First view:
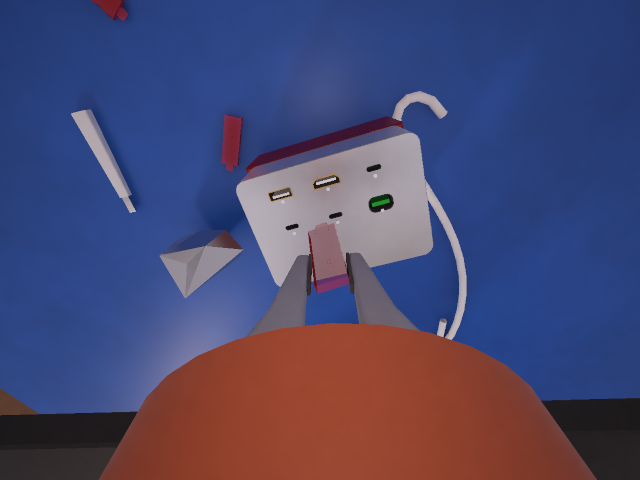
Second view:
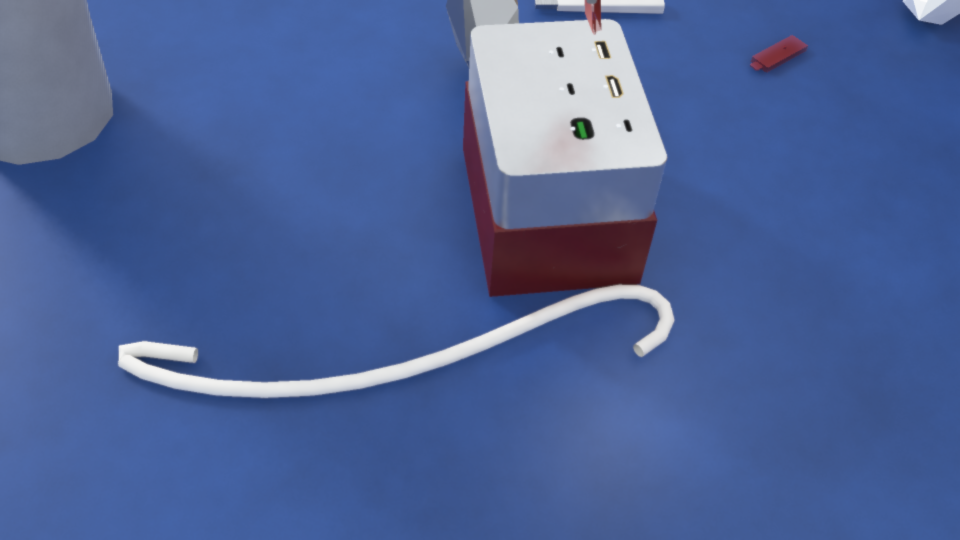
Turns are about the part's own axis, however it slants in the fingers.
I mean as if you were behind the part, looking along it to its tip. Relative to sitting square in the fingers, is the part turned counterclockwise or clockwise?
Counterclockwise
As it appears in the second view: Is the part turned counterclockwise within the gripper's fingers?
Yes
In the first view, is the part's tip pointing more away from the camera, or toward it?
Away
